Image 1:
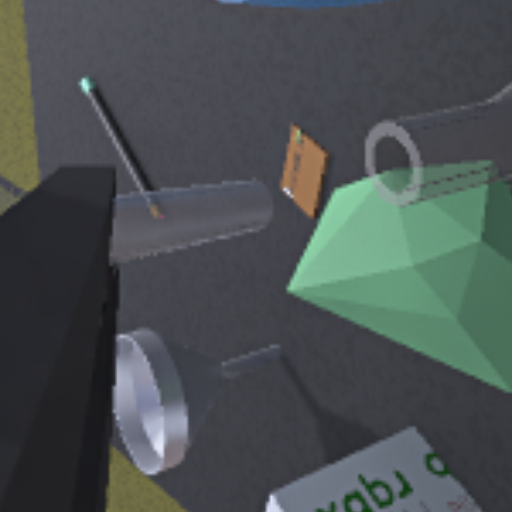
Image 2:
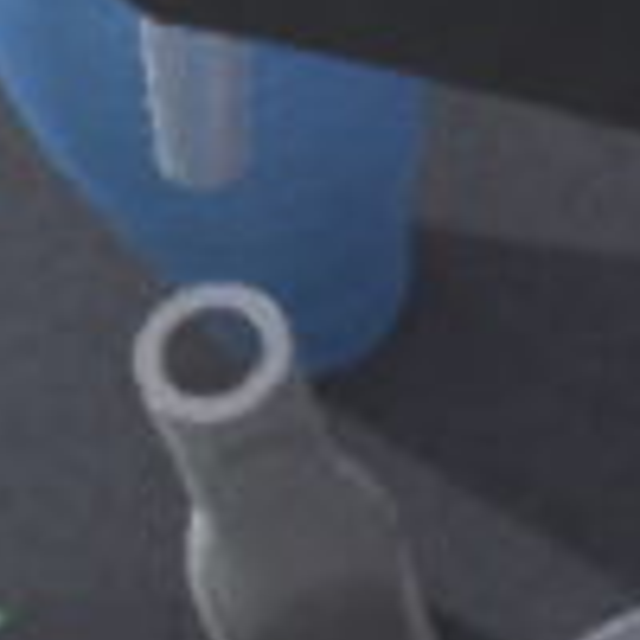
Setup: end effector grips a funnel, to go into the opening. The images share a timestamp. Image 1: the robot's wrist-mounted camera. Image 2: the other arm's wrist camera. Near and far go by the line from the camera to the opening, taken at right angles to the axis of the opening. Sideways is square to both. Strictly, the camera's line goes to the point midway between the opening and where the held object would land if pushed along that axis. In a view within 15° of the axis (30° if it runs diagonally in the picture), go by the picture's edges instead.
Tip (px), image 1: [257, 204]
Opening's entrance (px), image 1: [392, 163]
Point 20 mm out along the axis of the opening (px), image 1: [314, 182]
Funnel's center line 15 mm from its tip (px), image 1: [188, 216]
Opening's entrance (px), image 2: [212, 351]
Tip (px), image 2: [203, 154]
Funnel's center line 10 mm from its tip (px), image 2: [198, 85]
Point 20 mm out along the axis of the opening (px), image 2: [171, 253]
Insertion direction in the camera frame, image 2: [0.09, 0.55, 0.83]
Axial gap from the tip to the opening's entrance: 38 mm
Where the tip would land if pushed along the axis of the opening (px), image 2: [275, 354]
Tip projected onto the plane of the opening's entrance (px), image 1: [416, 165]
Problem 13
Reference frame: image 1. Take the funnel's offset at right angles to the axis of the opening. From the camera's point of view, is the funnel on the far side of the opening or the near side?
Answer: The near side
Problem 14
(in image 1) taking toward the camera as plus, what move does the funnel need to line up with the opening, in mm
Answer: -7 mm
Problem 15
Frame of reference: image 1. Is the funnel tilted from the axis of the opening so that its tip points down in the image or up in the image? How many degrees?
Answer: 3 deg down
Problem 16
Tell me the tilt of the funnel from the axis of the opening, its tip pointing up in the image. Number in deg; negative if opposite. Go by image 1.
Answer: -3
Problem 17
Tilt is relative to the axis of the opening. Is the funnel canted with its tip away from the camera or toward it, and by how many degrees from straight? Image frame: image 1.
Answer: Tip away from the camera, 10°
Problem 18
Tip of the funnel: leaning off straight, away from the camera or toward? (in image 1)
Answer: Away
